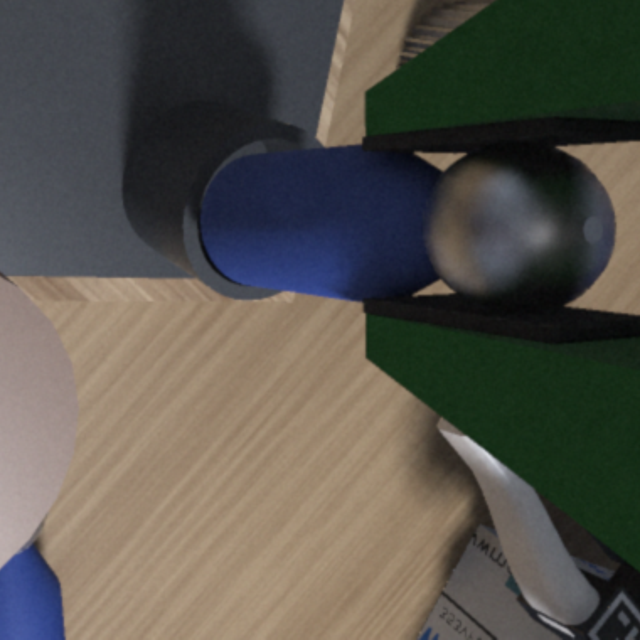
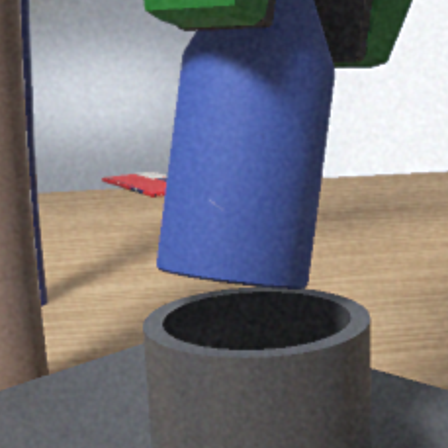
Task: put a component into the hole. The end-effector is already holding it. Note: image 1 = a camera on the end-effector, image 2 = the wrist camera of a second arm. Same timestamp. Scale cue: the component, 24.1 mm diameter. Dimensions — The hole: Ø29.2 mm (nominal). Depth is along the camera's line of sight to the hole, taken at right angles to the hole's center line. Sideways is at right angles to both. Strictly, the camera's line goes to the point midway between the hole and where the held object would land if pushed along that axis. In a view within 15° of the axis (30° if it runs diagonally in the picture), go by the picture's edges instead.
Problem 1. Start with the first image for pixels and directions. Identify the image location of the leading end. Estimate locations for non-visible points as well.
[257, 220]
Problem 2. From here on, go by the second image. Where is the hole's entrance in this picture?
[256, 318]
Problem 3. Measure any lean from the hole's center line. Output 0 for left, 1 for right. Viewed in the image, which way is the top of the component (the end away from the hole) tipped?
1
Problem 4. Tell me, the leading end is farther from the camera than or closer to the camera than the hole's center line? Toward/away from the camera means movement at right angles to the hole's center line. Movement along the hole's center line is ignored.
Farther
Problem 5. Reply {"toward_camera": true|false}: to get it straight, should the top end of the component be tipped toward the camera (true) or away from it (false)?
{"toward_camera": true}
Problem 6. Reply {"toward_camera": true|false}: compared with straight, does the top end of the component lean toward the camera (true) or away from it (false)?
{"toward_camera": false}
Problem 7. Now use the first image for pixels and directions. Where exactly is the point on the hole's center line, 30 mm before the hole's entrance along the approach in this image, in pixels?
[367, 263]
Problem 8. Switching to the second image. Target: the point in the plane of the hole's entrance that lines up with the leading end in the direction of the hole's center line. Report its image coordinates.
[233, 311]
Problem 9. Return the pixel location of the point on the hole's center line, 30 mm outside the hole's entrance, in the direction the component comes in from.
[249, 124]
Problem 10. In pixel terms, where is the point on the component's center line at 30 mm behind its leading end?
[256, 88]
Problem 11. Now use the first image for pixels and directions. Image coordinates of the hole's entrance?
[264, 213]
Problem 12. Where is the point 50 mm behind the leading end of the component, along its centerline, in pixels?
[467, 226]
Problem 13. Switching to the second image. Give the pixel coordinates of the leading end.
[231, 278]
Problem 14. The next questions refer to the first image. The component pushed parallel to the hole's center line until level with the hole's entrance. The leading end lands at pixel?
[241, 212]
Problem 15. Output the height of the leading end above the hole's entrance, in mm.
5.5 mm
